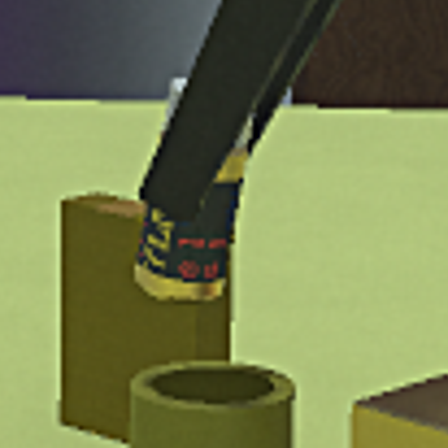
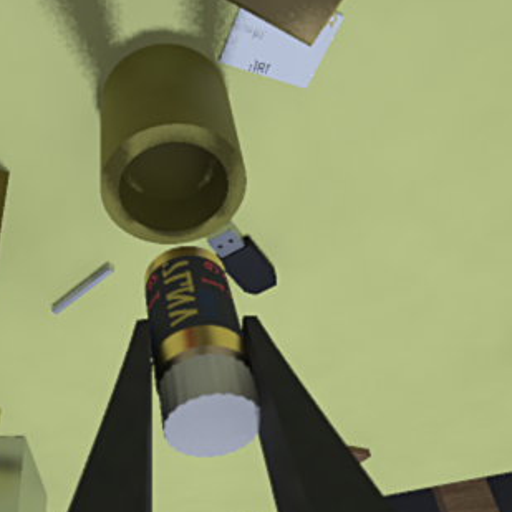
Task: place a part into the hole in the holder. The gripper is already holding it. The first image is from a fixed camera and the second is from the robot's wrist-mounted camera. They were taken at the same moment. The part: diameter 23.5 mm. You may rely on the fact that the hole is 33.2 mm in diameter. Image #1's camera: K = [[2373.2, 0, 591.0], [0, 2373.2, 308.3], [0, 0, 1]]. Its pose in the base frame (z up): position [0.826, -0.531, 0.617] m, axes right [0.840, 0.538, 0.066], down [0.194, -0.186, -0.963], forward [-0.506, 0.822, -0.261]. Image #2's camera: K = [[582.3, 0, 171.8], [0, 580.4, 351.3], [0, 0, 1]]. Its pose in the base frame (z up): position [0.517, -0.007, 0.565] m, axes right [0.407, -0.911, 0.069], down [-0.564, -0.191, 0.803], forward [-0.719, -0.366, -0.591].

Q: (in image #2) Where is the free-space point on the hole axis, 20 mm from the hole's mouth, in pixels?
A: [178, 235]
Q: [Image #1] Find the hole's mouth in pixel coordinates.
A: [213, 385]
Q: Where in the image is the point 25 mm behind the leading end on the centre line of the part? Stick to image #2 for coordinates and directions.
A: [195, 333]
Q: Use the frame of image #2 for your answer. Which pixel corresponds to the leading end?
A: [183, 276]
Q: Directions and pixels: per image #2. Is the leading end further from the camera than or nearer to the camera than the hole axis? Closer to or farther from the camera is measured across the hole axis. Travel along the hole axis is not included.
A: further
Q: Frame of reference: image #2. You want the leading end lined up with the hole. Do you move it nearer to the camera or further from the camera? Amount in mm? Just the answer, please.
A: nearer, 10.3 mm
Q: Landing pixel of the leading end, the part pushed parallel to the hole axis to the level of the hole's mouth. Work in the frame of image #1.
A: [175, 382]
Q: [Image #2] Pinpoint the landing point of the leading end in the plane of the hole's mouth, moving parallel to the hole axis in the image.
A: [177, 216]
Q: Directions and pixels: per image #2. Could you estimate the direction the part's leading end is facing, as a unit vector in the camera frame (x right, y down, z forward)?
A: [-0.10, -0.69, 0.72]
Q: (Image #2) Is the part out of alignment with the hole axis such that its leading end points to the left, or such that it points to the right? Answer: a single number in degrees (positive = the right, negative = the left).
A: -3
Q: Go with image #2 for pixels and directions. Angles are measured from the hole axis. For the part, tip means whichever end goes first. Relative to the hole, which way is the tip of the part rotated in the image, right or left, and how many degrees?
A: Left, 3 degrees
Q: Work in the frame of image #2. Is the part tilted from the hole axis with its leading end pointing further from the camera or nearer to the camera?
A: further
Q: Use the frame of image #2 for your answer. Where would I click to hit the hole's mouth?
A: [173, 190]
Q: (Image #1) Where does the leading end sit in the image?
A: [177, 289]
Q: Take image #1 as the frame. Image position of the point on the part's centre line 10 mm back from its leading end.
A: [183, 254]
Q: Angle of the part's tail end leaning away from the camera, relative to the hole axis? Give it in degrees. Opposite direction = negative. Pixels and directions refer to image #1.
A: -5
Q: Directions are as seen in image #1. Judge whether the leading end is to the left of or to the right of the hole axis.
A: left
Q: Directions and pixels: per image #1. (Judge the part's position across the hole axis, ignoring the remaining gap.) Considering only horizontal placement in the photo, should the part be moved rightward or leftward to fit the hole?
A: It should be moved rightward.
